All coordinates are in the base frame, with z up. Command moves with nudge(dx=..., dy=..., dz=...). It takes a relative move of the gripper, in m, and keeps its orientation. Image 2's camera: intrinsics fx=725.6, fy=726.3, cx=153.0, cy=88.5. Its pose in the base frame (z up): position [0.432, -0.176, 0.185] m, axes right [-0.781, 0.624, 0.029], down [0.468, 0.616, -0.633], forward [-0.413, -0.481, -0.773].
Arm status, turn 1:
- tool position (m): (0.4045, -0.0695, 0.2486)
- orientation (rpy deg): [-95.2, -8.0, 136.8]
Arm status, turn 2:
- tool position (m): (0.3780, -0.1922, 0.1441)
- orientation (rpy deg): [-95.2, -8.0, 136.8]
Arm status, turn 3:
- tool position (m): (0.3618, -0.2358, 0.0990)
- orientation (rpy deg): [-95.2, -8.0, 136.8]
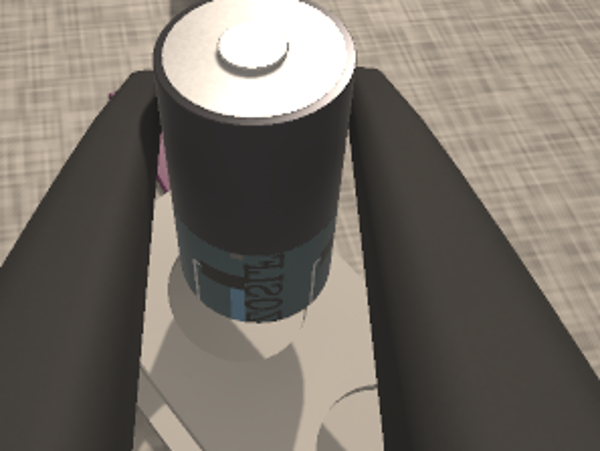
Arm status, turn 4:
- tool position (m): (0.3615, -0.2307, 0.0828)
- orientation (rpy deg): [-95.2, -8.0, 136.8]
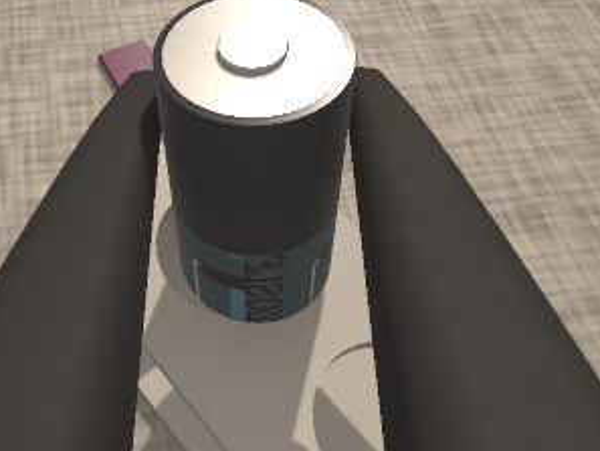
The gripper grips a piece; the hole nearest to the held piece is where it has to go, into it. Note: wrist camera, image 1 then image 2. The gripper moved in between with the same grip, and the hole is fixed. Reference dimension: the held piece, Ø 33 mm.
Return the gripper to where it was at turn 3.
nudge(dx=0.0003, dy=-0.0051, dz=0.0162)
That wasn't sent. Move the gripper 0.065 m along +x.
nudge(dx=0.0650, dy=0.0000, dz=0.0000)
